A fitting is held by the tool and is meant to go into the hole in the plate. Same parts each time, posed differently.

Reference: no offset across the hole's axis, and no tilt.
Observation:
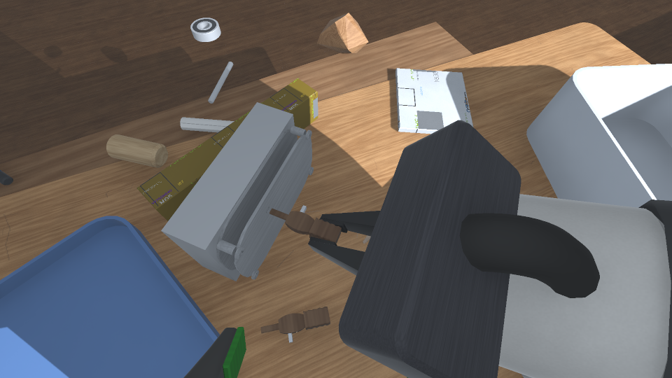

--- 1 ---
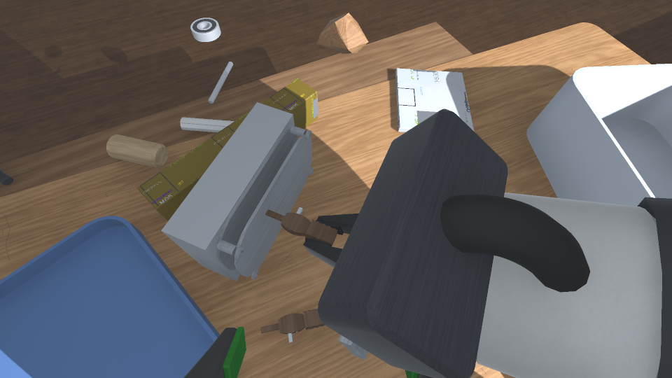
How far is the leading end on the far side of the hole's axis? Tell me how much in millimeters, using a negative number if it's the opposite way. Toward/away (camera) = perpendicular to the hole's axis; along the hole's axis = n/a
-1
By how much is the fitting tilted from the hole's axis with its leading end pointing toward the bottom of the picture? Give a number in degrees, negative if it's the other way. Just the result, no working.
-1
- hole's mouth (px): (268, 209)
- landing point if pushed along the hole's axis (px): (266, 212)

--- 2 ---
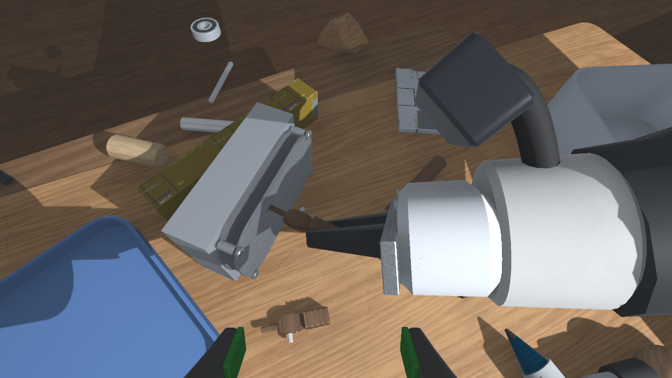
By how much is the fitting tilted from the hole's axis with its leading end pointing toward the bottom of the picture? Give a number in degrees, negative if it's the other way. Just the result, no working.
-3
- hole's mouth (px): (268, 209)
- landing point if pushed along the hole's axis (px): (269, 206)

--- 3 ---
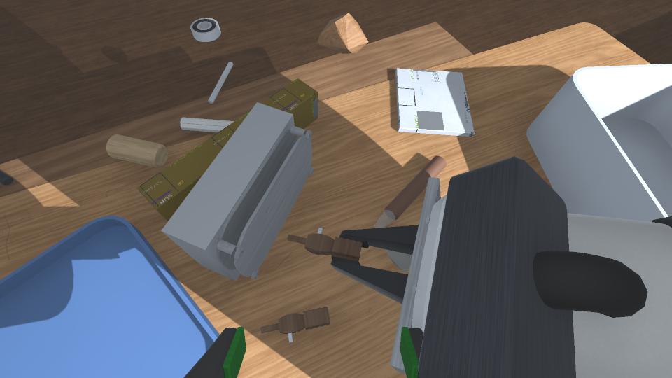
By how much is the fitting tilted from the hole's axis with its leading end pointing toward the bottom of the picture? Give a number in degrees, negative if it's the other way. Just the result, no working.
9
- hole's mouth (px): (268, 209)
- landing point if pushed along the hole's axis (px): (261, 226)

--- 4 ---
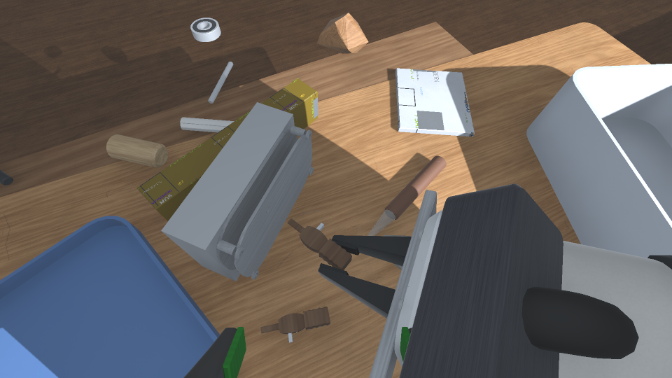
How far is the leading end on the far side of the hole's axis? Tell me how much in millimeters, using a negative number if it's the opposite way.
4
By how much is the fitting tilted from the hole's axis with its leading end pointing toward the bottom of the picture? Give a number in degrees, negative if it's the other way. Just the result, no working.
-14
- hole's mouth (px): (268, 209)
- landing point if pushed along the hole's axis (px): (269, 212)

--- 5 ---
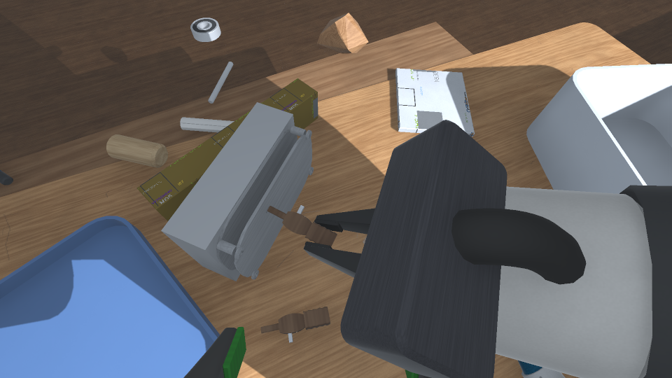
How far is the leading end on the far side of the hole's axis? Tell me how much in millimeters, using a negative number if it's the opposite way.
-1
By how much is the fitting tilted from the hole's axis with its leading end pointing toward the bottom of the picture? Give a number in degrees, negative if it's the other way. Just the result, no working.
-6
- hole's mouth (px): (268, 209)
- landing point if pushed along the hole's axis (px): (268, 208)

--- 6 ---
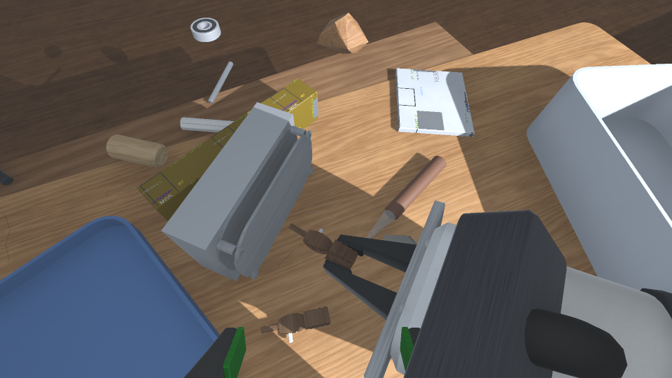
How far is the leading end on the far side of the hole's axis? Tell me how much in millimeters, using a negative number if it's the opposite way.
2
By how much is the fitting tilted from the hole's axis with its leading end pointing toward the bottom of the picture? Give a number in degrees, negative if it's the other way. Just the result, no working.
-8
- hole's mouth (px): (268, 209)
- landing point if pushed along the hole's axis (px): (266, 216)

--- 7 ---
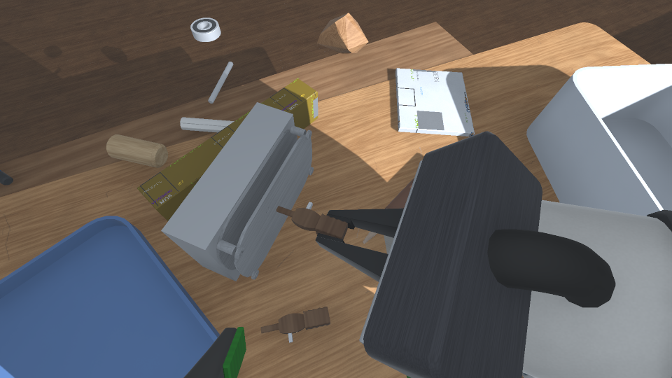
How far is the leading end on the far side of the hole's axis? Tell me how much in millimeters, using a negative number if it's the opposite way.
1
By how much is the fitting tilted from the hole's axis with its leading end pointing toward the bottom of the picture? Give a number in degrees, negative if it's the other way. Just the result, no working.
1
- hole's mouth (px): (268, 209)
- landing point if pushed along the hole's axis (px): (270, 205)
